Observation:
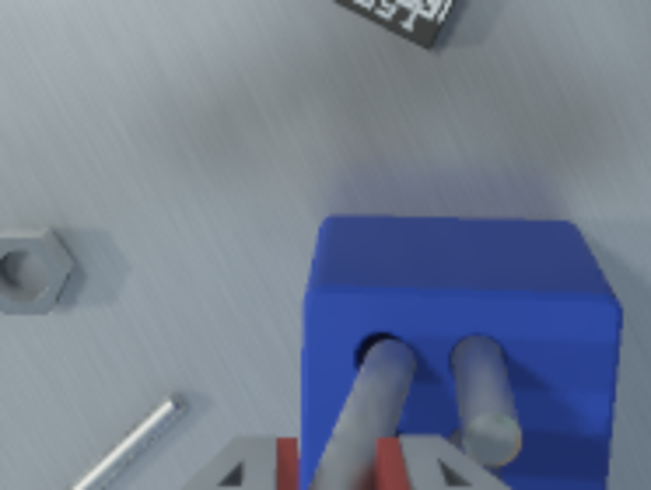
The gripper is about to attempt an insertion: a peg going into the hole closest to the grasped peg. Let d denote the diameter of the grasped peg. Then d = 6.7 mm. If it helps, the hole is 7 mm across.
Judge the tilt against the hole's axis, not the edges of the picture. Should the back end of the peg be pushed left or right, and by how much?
Right, 7°

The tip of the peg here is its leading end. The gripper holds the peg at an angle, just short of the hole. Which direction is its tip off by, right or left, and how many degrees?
Right, 7 degrees

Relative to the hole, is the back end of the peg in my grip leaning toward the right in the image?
No

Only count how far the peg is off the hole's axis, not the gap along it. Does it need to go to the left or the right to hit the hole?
left

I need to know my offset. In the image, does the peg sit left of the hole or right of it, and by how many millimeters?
Right of it, 1.2 mm

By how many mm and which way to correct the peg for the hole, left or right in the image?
1.2 mm left
